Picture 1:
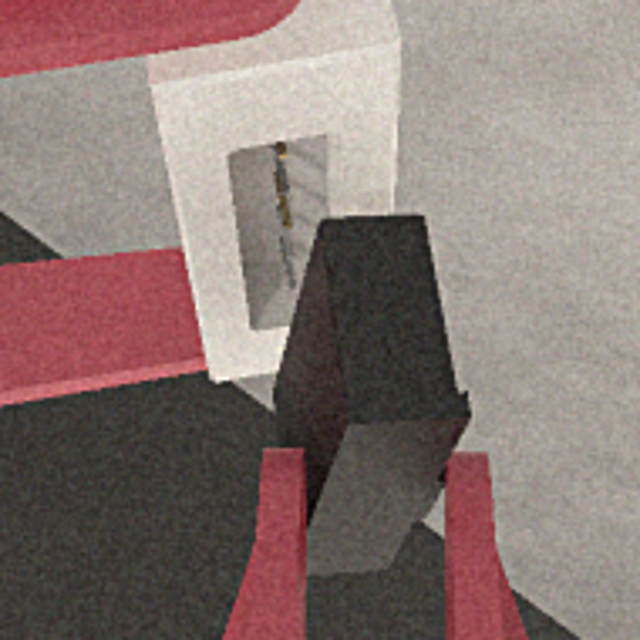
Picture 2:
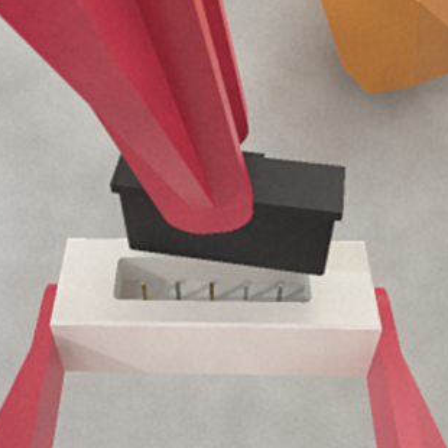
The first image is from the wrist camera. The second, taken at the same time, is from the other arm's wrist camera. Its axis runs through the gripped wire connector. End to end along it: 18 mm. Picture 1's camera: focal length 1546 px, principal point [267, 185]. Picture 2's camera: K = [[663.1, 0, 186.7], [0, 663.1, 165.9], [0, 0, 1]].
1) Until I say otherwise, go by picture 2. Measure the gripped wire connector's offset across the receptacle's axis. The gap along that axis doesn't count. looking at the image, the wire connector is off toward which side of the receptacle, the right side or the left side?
the right side
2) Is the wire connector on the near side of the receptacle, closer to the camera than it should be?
No
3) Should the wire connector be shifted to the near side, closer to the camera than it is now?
Yes
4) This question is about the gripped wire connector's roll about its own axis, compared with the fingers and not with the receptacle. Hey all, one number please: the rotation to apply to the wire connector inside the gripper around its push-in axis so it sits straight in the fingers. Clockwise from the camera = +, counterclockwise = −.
-9.8°
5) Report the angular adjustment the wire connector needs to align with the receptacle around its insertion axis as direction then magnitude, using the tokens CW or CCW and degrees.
CCW 9.2
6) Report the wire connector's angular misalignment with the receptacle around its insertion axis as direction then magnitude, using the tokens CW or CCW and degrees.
CW 9.2
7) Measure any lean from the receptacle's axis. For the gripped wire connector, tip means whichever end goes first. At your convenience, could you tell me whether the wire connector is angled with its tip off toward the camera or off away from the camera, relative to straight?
Away
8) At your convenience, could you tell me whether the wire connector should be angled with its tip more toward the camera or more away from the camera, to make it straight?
Toward
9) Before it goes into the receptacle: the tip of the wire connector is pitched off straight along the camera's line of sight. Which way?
Away from the lens
